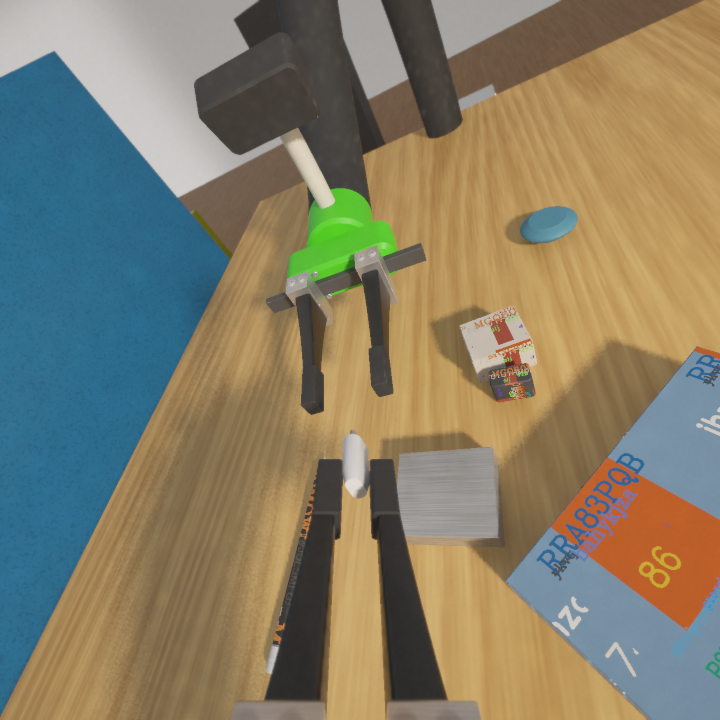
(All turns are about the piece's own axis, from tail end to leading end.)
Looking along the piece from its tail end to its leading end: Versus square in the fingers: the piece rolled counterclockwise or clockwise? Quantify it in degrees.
counterclockwise, 27.5°

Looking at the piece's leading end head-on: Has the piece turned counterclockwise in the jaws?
no

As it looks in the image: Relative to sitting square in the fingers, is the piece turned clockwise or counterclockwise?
counterclockwise
